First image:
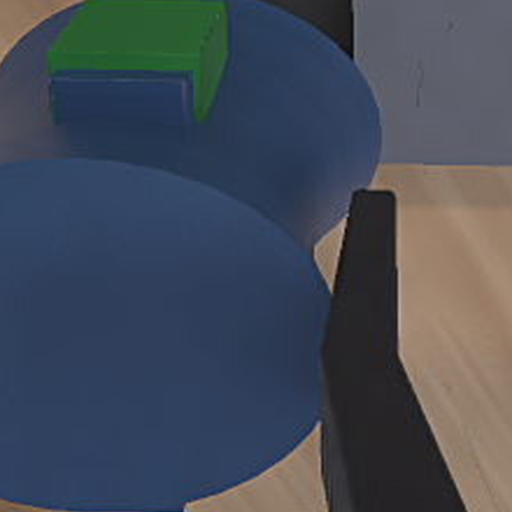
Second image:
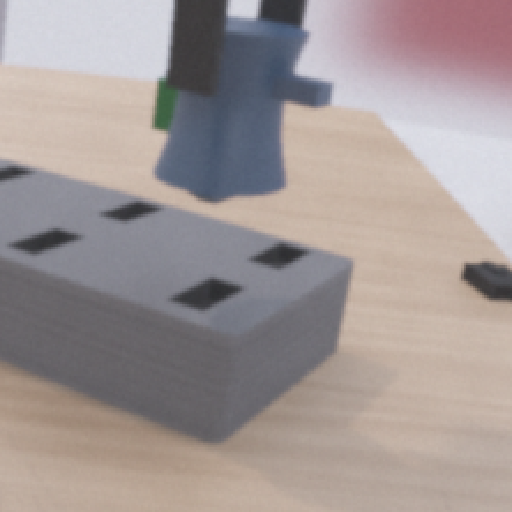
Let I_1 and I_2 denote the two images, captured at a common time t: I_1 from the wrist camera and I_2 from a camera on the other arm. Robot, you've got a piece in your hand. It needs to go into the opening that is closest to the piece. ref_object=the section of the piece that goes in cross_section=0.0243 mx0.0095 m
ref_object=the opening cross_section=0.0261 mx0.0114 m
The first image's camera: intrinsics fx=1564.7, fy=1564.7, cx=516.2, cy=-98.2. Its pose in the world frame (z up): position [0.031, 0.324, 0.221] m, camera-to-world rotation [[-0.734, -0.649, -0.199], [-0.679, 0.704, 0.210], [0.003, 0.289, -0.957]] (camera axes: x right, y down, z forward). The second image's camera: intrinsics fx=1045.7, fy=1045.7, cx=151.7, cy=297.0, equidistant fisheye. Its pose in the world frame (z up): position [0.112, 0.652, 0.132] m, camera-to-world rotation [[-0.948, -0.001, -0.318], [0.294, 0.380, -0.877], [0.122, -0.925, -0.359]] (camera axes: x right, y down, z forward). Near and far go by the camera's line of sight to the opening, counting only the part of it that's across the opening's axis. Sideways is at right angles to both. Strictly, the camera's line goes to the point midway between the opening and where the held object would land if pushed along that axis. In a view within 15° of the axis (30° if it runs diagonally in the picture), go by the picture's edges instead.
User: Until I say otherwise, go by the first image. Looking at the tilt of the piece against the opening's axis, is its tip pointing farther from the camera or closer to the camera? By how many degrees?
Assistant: 0°

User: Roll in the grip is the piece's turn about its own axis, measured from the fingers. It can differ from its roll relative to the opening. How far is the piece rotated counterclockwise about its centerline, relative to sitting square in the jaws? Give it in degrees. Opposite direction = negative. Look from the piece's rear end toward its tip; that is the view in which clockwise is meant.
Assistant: 0

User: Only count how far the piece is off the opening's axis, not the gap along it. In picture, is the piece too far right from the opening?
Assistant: No

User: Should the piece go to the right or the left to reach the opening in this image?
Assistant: The right

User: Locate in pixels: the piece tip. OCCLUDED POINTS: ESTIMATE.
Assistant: (193, 109)

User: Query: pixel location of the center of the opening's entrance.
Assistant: (252, 22)

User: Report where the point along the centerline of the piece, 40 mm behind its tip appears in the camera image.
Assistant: (106, 297)

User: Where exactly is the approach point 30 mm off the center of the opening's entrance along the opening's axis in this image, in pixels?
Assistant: (210, 119)

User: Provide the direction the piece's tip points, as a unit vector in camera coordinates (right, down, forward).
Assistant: [0.00, -0.29, 0.96]

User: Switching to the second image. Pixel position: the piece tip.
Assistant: (217, 198)

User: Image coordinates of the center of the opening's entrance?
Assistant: (207, 293)

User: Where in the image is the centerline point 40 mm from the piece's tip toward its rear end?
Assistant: (238, 51)

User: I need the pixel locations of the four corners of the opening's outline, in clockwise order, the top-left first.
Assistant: (166, 299), (212, 277), (246, 288), (203, 311)

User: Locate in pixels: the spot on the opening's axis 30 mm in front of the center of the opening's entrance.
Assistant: (223, 190)

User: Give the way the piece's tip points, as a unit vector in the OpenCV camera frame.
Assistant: [-0.12, 0.93, 0.36]

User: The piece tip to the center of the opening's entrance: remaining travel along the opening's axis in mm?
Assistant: 27.9 mm

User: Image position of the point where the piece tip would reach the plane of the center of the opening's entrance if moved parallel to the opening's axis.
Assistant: (203, 295)

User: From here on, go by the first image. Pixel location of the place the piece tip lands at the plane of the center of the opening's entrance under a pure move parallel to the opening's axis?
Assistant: (235, 19)

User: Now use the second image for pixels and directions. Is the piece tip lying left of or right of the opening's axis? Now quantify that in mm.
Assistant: left, 1.2 mm

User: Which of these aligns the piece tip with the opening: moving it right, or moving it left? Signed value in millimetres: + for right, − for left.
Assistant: 1.2
